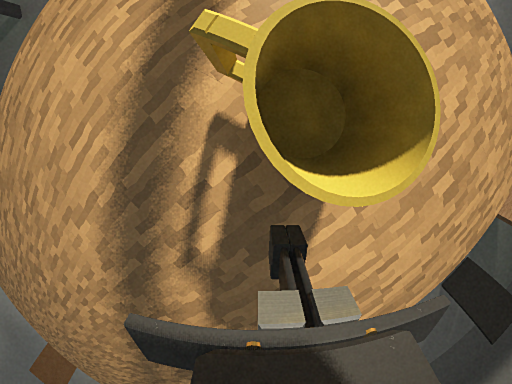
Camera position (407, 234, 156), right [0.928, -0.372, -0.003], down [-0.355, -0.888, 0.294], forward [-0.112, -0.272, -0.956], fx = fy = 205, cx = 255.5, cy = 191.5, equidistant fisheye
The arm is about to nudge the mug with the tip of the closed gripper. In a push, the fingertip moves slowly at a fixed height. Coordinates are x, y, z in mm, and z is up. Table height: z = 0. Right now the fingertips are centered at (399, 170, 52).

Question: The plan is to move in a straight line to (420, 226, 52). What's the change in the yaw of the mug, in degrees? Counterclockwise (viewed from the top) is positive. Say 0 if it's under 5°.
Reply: -7
